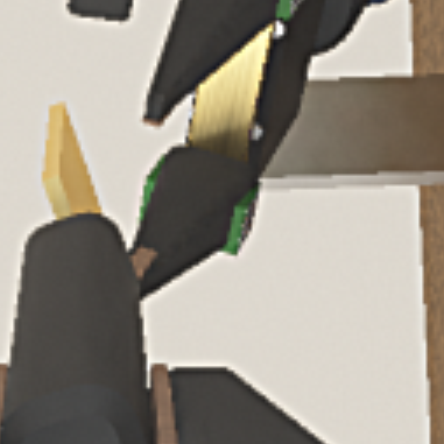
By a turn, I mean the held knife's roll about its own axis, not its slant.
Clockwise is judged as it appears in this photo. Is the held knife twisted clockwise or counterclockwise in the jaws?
counterclockwise

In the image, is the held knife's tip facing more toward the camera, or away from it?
away
